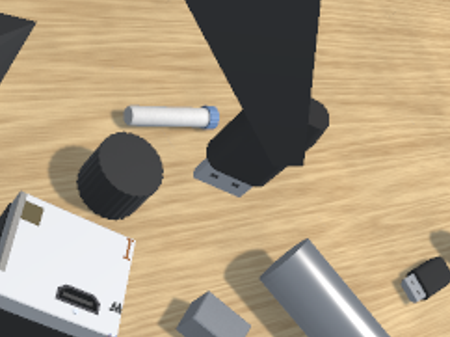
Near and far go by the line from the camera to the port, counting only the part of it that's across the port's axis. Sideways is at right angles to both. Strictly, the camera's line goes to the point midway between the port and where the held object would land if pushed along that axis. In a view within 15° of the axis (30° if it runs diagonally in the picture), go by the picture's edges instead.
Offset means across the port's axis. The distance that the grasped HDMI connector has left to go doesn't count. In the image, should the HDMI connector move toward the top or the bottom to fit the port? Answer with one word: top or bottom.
top
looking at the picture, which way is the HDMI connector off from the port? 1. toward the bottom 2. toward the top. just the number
1
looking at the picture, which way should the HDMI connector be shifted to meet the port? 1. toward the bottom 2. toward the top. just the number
2
